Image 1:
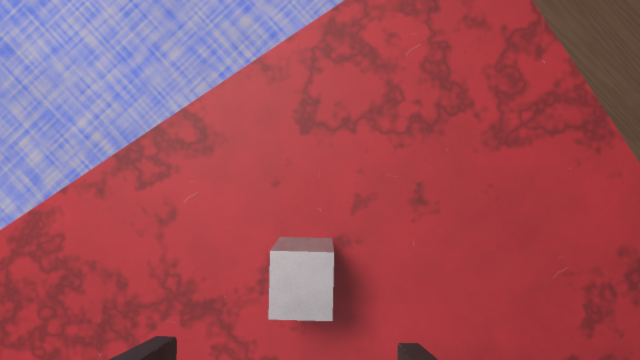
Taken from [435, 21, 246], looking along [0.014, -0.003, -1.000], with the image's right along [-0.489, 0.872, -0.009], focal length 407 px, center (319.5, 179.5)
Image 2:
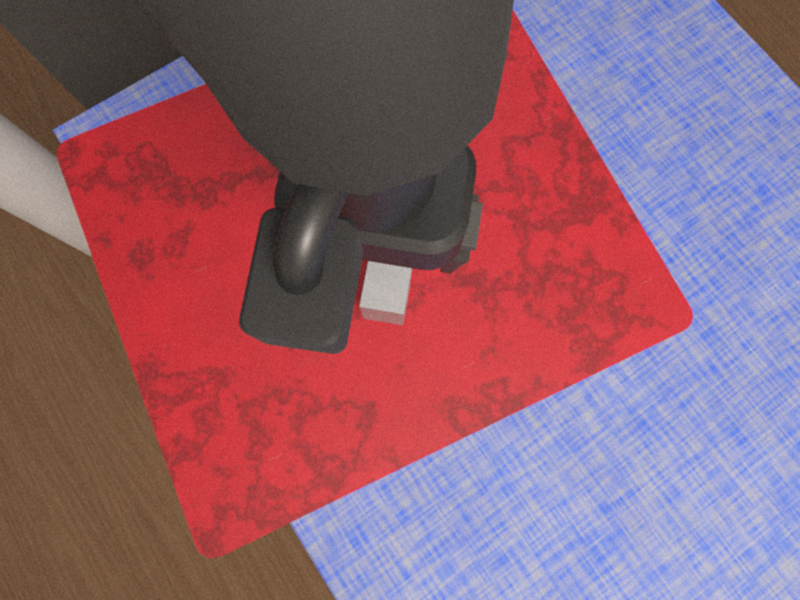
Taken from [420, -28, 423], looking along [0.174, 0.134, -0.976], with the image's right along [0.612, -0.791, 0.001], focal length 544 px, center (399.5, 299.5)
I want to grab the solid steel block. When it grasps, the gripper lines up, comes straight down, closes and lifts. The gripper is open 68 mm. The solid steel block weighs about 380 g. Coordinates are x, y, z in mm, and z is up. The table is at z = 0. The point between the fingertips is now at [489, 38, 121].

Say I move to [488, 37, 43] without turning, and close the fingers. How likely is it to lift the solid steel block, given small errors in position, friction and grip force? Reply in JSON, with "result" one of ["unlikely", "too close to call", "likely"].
{"result": "too close to call"}
